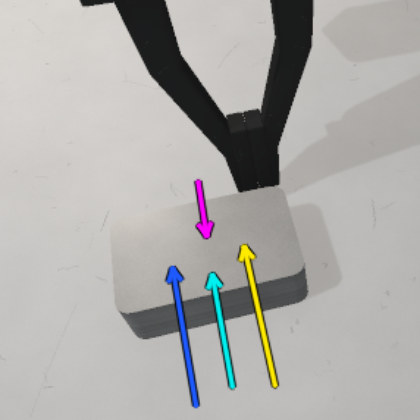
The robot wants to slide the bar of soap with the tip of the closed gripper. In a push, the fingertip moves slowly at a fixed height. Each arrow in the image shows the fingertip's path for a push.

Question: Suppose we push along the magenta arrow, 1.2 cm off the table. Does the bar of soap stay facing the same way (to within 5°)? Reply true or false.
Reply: true
